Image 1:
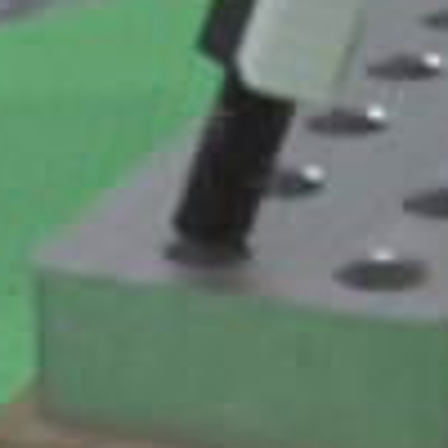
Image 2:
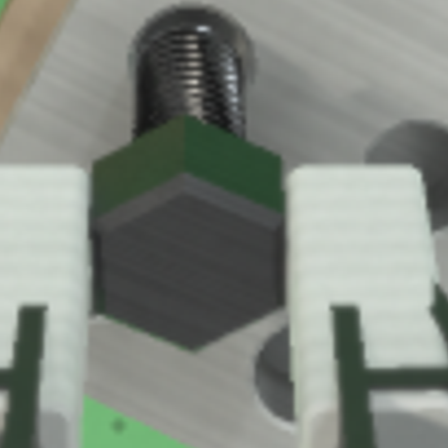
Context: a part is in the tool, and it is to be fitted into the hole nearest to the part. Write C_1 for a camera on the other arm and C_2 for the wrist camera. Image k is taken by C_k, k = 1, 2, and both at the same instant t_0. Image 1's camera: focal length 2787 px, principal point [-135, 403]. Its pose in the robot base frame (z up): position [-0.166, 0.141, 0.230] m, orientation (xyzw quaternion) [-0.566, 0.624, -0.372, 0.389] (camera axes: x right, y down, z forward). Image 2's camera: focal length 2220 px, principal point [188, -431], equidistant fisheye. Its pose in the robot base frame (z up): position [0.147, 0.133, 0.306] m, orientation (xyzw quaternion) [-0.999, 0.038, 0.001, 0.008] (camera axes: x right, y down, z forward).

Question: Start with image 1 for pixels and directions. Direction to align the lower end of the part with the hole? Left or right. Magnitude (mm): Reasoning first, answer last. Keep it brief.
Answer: Tip at [207, 237], hole at [208, 248]
Gap along the axis ≈ 1.6 mm
Pushed straight in, it lands at [208, 249]
Its miss has a component of 0.7 px left
Scale that way ≈ 8.38 px/mm
Offset = 0.7 / 8.38 = 0.1 mm
=> right, 0.1 mm
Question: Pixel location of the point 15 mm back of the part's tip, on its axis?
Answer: [248, 122]
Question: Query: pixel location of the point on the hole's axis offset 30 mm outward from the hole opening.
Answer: [205, 8]
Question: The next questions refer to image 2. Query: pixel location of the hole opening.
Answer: [191, 66]
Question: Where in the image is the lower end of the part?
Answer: [189, 68]
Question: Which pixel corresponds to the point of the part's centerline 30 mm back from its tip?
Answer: [189, 261]
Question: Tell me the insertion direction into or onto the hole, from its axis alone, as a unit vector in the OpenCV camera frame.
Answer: [0.00, 0.02, 1.00]
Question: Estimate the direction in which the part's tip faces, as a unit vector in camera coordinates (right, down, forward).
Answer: [0.00, -0.31, 0.95]
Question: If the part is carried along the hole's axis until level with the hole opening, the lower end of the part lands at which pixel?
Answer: [189, 65]
